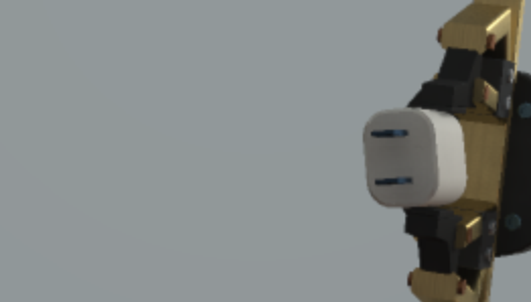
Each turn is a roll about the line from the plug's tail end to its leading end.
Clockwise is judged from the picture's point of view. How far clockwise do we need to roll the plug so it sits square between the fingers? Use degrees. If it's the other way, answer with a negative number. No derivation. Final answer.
12.4
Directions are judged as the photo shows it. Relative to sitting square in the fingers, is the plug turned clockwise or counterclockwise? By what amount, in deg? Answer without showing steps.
12.4° counterclockwise
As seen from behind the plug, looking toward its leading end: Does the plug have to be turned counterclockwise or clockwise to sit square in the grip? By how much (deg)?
12.4° counterclockwise
